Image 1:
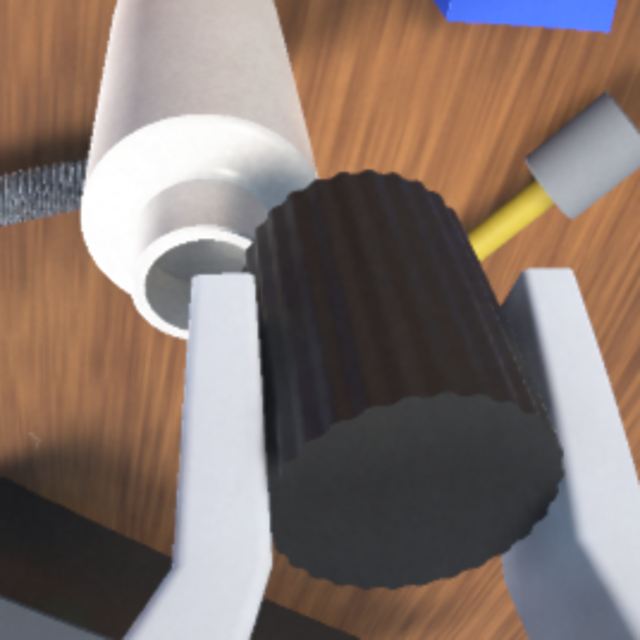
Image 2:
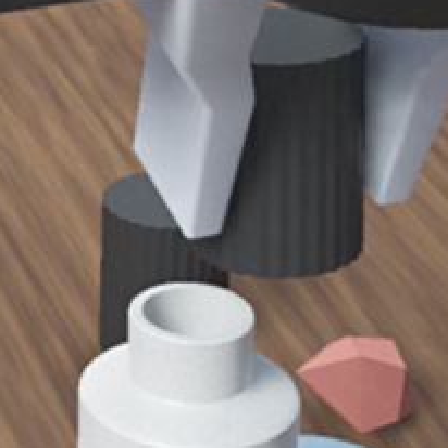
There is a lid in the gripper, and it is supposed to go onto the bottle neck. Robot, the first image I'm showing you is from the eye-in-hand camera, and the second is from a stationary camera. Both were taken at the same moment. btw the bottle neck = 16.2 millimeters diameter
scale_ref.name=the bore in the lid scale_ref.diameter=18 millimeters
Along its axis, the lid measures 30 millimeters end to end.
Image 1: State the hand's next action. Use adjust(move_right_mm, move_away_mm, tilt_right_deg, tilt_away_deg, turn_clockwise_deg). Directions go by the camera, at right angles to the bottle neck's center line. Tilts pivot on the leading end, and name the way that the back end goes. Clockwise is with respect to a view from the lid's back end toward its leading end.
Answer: adjust(-15.8, 3.4, 0, 4, 0)
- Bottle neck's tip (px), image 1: (205, 288)
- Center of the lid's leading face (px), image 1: (357, 270)
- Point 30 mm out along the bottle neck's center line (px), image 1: (216, 523)
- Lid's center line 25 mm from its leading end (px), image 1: (406, 456)
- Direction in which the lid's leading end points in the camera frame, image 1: [-0.04, -0.64, 0.76]
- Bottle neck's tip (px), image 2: (192, 311)
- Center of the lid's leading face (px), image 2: (275, 242)
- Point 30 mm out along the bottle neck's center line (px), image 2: (199, 104)
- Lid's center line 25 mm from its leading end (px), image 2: (275, 69)
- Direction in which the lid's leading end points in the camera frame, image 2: [0.06, 0.96, 0.27]
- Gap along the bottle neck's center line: 4.6 mm
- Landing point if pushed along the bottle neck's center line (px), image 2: (273, 273)
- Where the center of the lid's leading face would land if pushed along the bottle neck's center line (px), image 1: (350, 242)

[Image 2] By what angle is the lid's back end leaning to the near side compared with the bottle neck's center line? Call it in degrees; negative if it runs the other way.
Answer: -3

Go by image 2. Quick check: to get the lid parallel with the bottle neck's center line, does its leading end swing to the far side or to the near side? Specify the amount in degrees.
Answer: Far side, 3°
